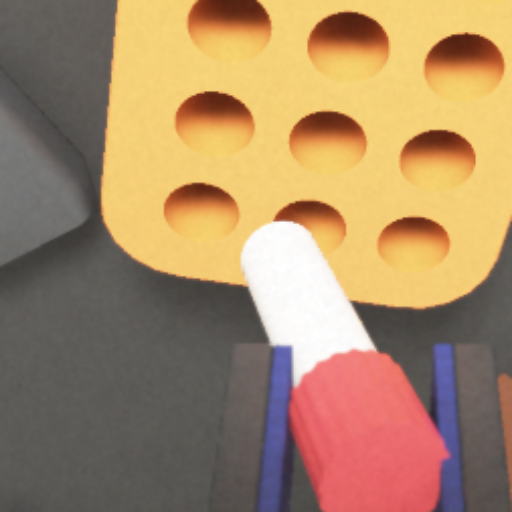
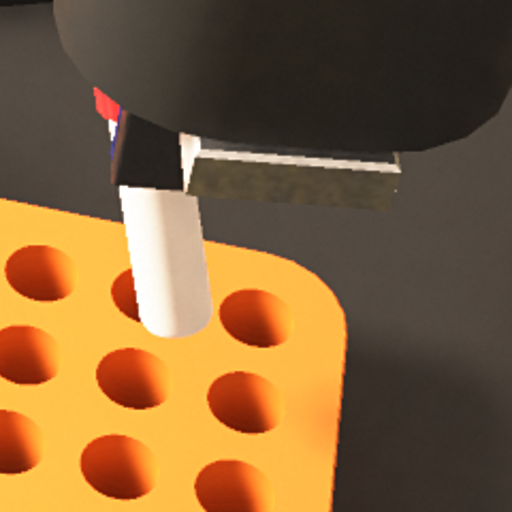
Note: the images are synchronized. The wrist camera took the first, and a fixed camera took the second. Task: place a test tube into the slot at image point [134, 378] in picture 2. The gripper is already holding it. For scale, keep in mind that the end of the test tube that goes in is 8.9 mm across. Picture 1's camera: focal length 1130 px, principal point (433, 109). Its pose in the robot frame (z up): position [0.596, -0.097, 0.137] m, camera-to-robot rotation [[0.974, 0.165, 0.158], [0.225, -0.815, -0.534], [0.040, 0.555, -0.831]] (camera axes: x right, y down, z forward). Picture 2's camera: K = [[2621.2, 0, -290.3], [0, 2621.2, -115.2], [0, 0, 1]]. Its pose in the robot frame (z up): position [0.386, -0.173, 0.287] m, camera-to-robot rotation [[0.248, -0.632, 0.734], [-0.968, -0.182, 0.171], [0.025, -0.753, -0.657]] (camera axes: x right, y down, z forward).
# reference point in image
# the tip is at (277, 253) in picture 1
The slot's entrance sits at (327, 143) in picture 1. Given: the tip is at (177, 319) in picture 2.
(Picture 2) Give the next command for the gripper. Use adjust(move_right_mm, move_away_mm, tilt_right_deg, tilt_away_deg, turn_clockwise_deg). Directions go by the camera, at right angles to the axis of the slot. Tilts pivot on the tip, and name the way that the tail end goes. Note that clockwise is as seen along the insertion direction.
adjust(-3.7, 4.4, 17, -13, 0)
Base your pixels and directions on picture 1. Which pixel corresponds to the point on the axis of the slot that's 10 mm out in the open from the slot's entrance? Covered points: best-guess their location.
(324, 192)
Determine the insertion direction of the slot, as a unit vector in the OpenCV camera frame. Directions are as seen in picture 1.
[-0.04, -0.56, 0.83]
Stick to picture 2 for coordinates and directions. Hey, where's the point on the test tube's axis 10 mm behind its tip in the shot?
(167, 250)
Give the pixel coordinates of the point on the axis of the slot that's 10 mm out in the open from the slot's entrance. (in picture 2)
(145, 328)
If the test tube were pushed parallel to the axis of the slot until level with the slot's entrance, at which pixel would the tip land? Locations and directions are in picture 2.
(157, 411)
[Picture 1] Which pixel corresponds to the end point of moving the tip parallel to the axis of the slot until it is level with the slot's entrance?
(288, 159)
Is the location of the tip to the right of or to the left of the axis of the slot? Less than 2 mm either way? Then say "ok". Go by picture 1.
left
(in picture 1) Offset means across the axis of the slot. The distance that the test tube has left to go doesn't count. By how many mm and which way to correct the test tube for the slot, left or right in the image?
4.8 mm right
